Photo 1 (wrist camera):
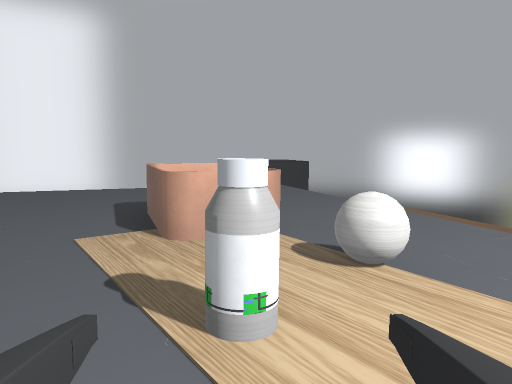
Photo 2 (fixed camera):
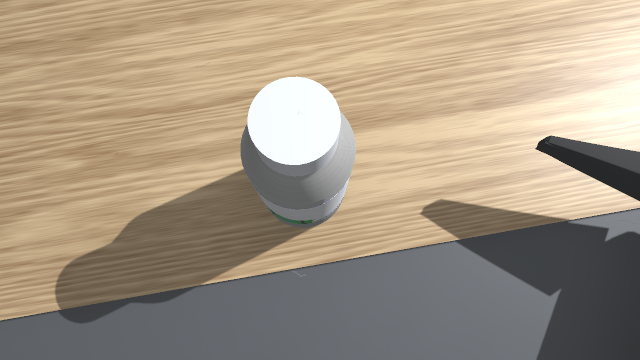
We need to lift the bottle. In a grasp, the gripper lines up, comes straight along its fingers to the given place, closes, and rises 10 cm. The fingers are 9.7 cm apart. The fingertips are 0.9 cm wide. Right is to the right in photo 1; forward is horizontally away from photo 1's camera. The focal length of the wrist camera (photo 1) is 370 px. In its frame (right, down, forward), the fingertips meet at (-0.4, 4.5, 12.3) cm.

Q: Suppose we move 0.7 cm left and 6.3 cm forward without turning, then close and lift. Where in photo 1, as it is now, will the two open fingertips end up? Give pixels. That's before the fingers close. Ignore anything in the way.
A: (138, 264) and (331, 265)

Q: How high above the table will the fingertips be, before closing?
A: 4.2 cm

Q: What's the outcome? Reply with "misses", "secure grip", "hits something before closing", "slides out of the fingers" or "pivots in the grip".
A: misses
